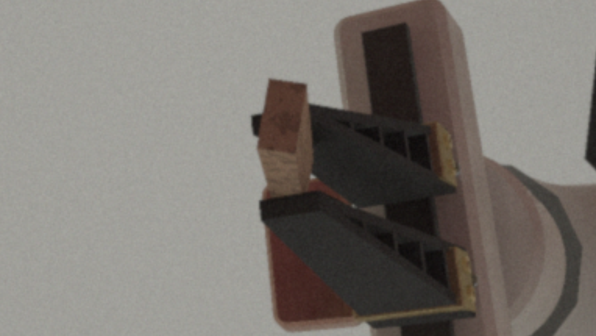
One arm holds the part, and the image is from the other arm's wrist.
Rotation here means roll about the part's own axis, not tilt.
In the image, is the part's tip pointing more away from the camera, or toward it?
toward
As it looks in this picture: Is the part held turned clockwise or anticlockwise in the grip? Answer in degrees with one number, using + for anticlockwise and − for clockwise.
-15
